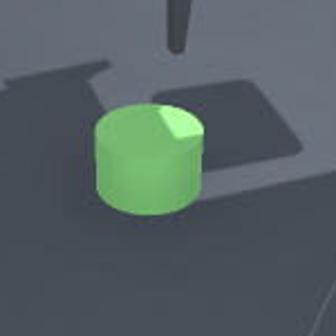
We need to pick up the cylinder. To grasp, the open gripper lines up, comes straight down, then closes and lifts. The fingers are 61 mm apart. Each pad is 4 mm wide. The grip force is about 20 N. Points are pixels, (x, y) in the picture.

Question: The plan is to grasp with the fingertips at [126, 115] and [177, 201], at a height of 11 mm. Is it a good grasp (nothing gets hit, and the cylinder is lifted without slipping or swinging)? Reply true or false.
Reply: true
